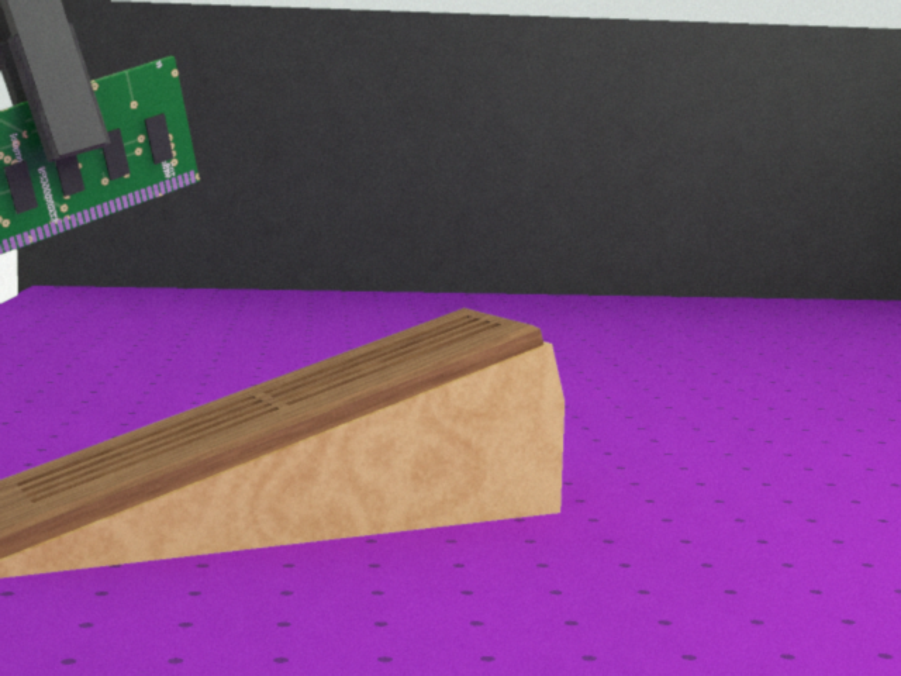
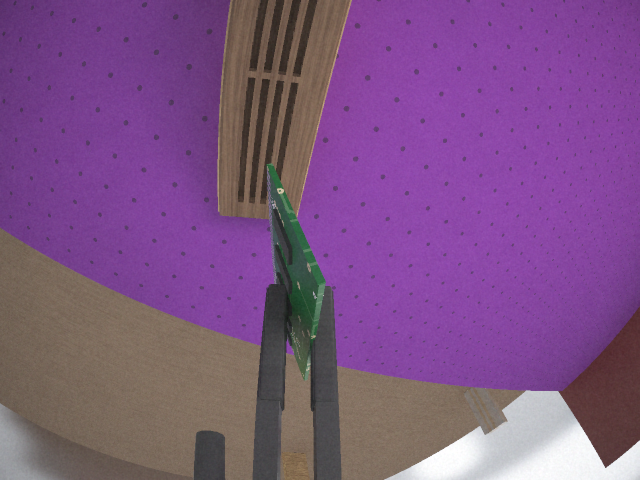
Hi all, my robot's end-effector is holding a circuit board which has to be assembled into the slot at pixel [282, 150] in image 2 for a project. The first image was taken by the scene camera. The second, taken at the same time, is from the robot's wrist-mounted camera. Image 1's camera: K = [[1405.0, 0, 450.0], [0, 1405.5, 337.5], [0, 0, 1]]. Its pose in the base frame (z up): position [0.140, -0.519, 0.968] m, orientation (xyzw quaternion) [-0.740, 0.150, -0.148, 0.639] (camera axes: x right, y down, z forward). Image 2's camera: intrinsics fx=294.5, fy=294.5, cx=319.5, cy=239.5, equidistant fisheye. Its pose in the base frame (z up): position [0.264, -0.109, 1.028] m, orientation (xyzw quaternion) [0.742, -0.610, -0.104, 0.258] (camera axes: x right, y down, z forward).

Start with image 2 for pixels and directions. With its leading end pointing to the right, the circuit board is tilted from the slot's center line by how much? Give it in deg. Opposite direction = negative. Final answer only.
-15.3
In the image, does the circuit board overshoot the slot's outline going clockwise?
No.
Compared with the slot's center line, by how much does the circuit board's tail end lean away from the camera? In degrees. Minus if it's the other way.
2.0
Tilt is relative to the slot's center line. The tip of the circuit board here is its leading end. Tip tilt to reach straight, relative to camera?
2.0° away from the camera.
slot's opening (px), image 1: (159, 453)
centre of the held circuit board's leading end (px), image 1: (83, 223)
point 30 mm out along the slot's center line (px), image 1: (129, 356)
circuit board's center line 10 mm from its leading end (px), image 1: (75, 190)
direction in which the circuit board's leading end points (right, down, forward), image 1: [0.10, 0.87, 0.49]
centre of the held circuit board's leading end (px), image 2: (273, 251)
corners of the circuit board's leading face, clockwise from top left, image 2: (266, 168), (272, 167), (279, 300), (275, 301)
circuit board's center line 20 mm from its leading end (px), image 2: (291, 299)
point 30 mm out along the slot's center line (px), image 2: (282, 184)
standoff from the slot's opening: 69 mm
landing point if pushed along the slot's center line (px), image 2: (275, 150)
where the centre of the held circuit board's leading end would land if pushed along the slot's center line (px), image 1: (154, 450)
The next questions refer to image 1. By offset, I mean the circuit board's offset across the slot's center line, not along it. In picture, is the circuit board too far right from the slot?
No
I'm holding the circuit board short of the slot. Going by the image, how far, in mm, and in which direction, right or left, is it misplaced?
1 mm, left
